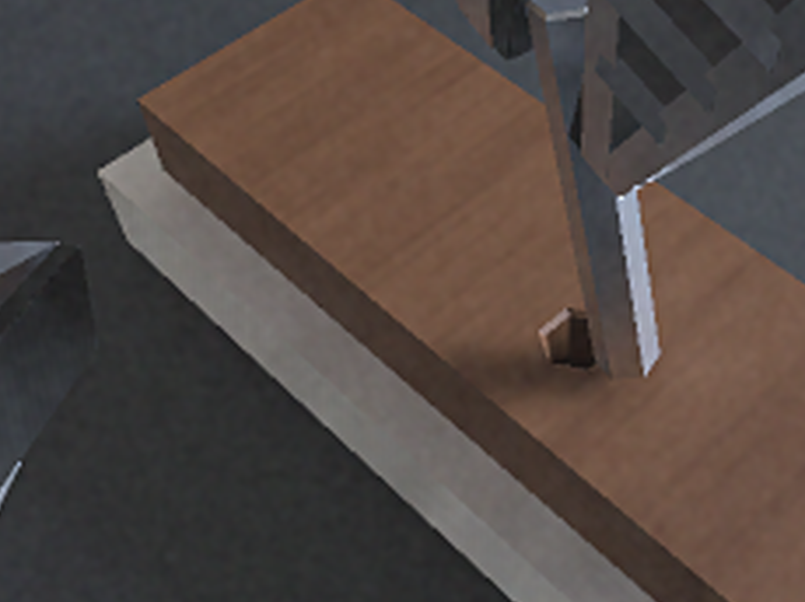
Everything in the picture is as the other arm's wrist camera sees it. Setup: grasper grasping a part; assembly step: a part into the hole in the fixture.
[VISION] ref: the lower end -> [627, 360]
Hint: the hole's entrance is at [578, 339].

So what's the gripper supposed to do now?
Swing the part's rear end 9° right and 8° closer to the camera, pivoting on its lower end. Twist it 15° clockwise, as seen from its rear end. Move the part 5 mm left and 3 mm farther from the camera. Then push it straight in.

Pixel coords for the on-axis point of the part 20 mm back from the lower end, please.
[600, 196]

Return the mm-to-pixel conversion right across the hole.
10.4

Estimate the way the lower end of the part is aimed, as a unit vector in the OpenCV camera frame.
[0.16, 0.69, 0.70]

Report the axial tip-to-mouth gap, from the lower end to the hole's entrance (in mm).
1

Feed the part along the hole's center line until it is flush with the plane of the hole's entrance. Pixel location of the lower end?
[627, 369]

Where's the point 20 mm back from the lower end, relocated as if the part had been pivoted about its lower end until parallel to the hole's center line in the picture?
[638, 218]
